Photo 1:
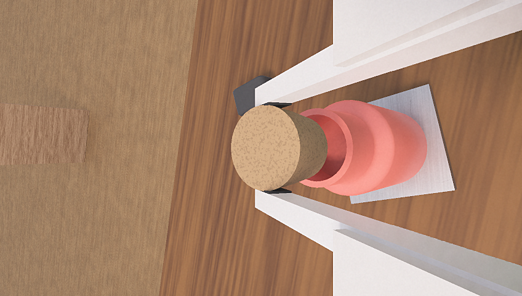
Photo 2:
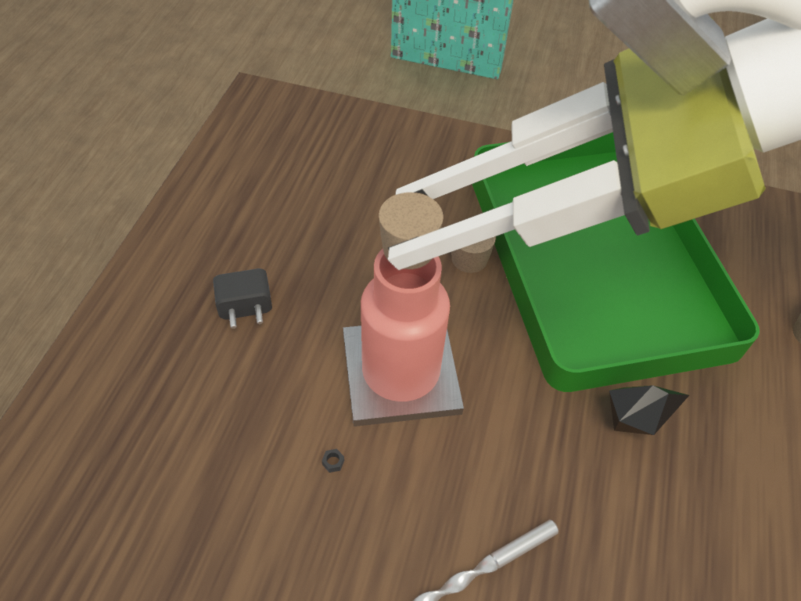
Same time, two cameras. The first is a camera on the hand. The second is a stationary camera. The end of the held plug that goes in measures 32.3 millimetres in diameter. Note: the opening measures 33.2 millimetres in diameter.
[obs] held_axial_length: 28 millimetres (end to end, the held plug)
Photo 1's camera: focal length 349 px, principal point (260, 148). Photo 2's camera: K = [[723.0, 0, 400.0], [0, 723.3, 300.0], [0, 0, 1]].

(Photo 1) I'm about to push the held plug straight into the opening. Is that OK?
Yes. It's lined up and straight, so guide it straight in.
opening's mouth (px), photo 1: (315, 147)
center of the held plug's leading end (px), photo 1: (299, 147)
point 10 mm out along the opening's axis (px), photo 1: (305, 147)
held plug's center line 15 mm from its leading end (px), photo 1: (280, 147)
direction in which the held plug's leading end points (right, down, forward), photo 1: [0.61, 0.00, 0.80]
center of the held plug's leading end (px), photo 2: (408, 249)
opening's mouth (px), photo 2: (407, 266)
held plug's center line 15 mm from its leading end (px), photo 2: (410, 231)
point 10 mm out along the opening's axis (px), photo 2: (408, 255)
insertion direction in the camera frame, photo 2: [-0.03, 0.59, 0.81]
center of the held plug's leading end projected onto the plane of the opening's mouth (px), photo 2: (407, 266)
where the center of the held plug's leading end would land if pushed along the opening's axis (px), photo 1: (315, 147)
